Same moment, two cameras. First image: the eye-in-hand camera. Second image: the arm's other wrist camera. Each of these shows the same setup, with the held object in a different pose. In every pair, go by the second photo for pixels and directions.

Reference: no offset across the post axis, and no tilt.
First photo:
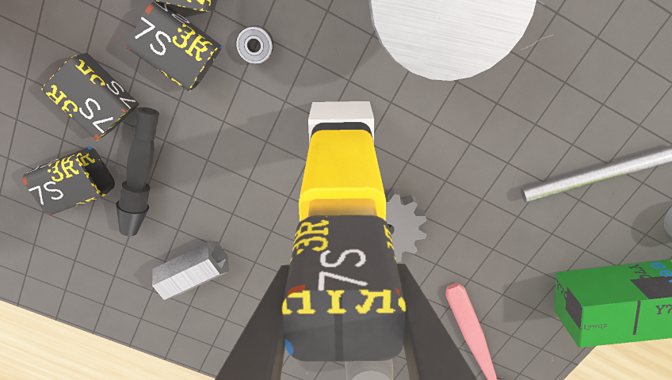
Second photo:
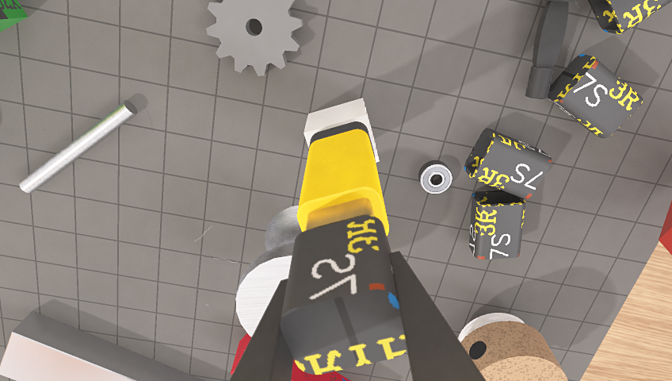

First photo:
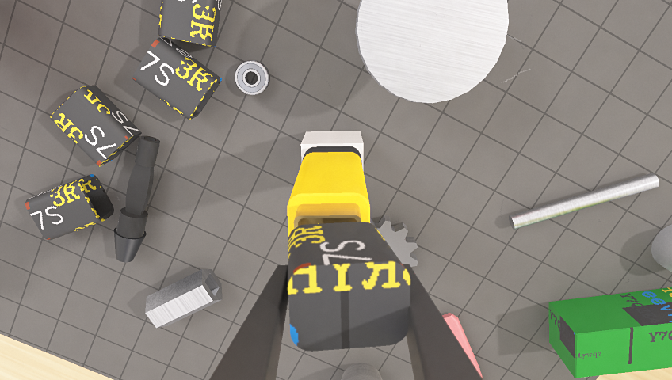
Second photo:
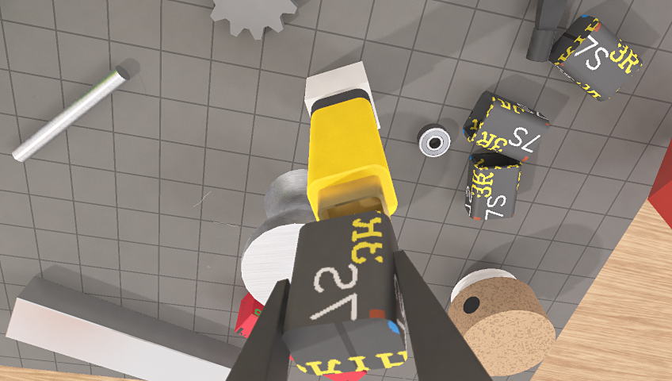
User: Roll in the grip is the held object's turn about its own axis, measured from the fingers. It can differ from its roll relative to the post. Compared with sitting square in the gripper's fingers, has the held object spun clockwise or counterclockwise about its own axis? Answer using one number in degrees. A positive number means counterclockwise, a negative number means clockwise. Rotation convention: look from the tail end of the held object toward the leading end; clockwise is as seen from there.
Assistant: 0

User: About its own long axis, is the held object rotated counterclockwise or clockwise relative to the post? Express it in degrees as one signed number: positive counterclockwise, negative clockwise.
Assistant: 0

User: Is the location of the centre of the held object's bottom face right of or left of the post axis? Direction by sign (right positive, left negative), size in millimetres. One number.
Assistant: -2.1

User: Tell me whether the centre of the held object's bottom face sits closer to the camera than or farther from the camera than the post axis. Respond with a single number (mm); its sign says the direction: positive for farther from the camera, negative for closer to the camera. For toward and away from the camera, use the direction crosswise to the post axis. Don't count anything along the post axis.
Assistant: -0.6

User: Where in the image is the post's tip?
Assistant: (355, 219)

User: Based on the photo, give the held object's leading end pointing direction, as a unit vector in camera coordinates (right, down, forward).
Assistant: [0.05, -0.62, 0.78]

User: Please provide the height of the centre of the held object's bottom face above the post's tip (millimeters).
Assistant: 10.1 mm

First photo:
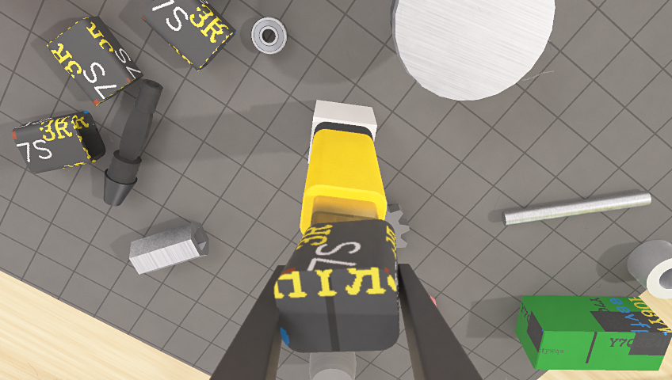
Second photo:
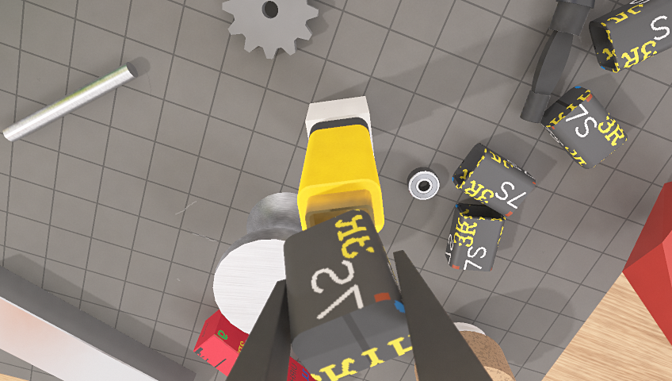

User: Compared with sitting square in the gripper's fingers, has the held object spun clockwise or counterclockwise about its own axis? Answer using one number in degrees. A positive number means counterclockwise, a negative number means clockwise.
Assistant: 5

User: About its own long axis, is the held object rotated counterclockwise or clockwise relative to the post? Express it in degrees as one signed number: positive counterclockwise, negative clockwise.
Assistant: 15

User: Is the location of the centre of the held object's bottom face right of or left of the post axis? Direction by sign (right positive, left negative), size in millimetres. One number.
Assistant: -1.9

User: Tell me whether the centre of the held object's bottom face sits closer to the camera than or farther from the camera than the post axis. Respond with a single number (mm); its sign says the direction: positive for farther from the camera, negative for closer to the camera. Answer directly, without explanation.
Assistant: 0.2

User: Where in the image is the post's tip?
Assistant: (341, 228)

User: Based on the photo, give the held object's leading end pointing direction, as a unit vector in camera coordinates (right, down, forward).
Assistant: [-0.15, -0.52, 0.84]

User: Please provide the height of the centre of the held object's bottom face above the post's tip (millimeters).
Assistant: 9.2 mm
